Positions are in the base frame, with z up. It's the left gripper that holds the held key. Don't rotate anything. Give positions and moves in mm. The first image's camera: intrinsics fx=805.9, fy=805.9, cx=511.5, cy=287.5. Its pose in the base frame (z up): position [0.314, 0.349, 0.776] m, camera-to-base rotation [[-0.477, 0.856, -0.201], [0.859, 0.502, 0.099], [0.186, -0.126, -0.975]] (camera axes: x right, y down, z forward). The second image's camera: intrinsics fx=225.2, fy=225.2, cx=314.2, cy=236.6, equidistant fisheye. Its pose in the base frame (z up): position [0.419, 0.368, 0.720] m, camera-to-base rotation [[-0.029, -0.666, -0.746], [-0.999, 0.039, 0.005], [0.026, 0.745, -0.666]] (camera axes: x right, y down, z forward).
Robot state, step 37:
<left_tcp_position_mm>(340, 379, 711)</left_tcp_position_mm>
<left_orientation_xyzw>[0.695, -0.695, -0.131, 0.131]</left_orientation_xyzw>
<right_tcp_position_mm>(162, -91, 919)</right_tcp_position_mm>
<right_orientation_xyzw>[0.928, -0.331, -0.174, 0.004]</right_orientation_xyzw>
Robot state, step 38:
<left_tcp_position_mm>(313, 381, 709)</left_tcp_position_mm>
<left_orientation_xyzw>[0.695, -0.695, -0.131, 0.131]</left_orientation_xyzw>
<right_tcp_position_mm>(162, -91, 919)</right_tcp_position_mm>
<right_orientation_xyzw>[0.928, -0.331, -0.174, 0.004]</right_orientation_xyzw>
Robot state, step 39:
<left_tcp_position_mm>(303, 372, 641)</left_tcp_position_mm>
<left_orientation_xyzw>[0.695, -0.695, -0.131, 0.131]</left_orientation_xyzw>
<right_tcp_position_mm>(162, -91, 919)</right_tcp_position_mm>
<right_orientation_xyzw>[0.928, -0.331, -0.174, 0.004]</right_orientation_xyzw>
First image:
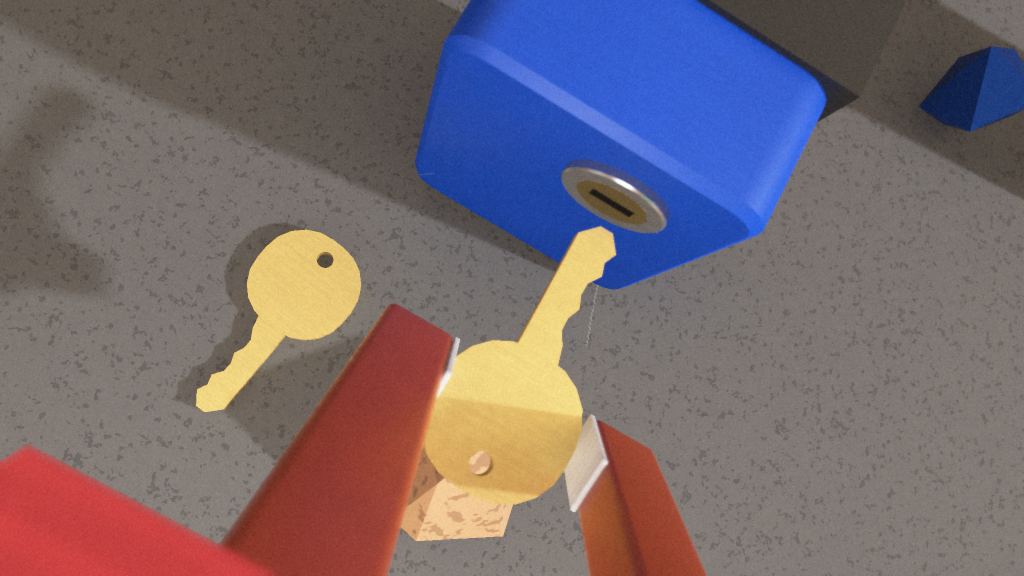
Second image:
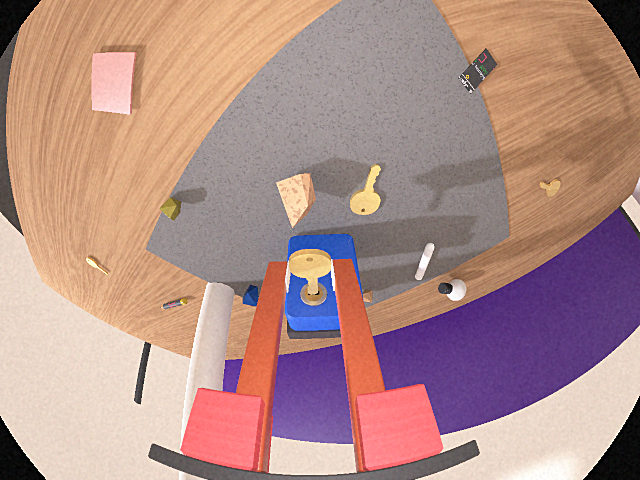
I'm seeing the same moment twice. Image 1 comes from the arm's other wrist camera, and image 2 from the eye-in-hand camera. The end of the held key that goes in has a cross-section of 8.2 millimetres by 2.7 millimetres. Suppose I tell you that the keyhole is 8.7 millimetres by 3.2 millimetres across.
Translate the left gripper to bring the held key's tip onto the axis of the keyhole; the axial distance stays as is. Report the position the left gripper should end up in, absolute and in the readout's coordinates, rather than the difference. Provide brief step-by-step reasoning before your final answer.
Now at (303, 372, 641)
Move by (0, -1, -3)
x: 303 + 0 = 303
y: 372 - 1 = 371
z: 641 - 3 = 638
So: (303, 371, 638)
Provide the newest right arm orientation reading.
[0.928, -0.331, -0.174, 0.004]
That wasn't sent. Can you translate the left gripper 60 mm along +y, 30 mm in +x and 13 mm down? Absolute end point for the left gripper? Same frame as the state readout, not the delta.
(333, 432, 628)
